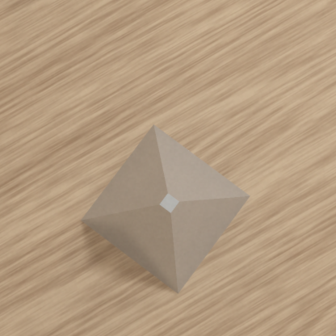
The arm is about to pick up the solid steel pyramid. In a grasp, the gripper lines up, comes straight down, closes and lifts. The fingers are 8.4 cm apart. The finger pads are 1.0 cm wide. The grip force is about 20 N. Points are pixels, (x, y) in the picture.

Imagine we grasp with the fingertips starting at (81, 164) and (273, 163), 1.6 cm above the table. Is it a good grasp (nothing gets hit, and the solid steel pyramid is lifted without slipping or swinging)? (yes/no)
no
